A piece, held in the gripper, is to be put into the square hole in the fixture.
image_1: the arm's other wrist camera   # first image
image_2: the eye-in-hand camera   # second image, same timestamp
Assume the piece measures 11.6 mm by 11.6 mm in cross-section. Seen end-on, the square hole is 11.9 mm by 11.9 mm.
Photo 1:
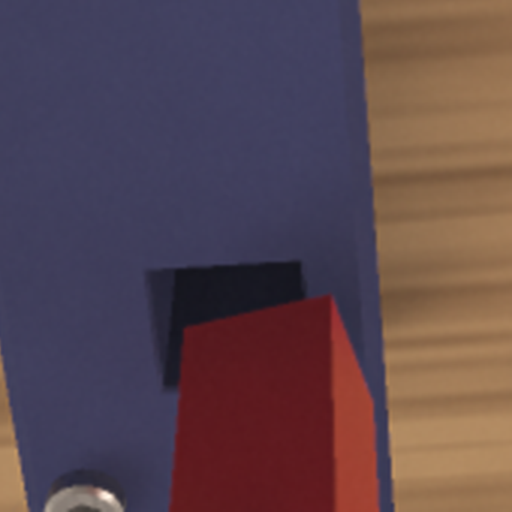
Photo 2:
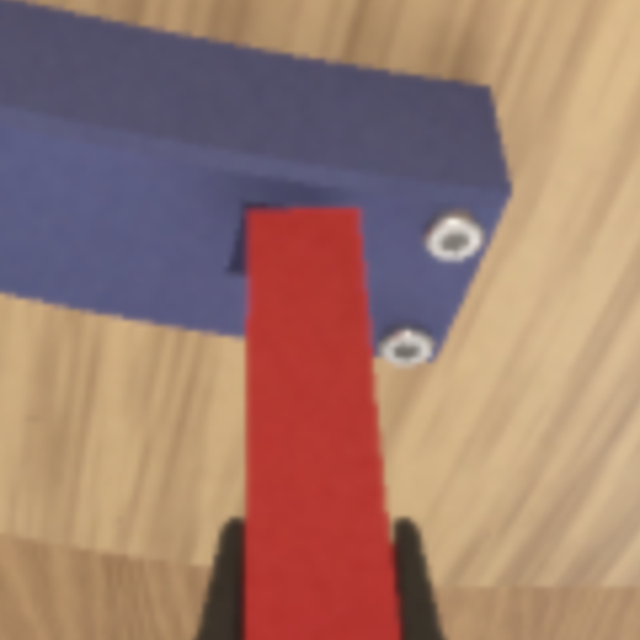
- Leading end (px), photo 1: [279, 366]
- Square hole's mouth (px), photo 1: [230, 328]
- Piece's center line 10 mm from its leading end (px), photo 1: [278, 481]
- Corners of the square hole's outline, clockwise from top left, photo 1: [147, 272], [300, 263], [311, 382], [163, 390]
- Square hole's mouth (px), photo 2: [289, 247]
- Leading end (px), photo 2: [303, 246]
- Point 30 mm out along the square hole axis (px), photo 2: [286, 465]
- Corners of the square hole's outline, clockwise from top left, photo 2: [246, 203], [353, 219], [329, 288], [226, 273]
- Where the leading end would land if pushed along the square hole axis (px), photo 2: [303, 225]
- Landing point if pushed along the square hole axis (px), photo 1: [280, 333]

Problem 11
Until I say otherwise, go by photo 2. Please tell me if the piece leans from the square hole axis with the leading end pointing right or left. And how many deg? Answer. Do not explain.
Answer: Left, 2°

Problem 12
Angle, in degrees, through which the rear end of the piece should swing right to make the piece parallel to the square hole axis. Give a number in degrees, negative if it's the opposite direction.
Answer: -2

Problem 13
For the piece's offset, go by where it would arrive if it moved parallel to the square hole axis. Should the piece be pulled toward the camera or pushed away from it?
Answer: pushed

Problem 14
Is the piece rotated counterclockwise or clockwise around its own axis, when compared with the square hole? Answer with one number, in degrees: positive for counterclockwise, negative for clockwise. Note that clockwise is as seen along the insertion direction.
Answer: 13

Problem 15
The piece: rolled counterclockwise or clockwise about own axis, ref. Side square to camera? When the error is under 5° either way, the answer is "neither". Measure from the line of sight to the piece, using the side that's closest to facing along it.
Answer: neither
